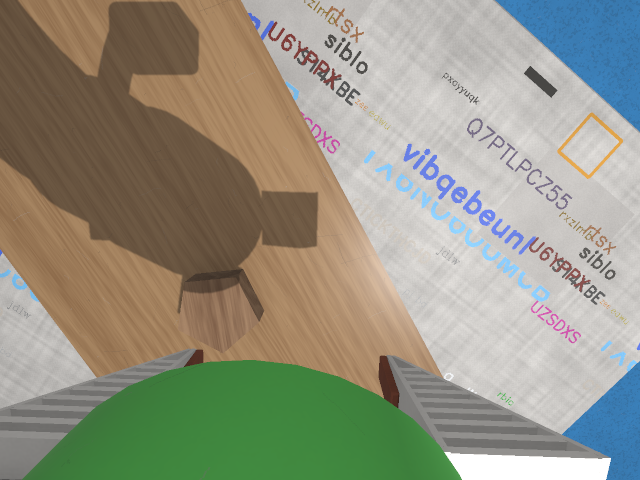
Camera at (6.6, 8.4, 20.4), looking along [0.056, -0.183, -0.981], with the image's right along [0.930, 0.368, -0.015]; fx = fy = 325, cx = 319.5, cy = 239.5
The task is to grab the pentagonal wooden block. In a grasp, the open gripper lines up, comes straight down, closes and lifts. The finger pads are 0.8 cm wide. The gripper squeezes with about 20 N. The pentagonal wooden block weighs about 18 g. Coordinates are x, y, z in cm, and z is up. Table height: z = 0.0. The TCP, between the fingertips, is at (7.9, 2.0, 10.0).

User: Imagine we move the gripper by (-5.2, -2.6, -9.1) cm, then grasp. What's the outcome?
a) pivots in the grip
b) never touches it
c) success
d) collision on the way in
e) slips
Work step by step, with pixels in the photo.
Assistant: Open fingertips: (166, 287) and (264, 290)
Their height above the table: 0.9 cm
Way in: clear.
The fingers overlap it by 0.9 cm from their tips.
Width at the pads: 3.9 cm
Once gripped, the pads press on it about 20° from head-on.
Weight: about 18 g
Center of mass: (220, 307), 1.3 cm horizontally from the middle of where it's gripped
The pads can hold that.
Answer: c
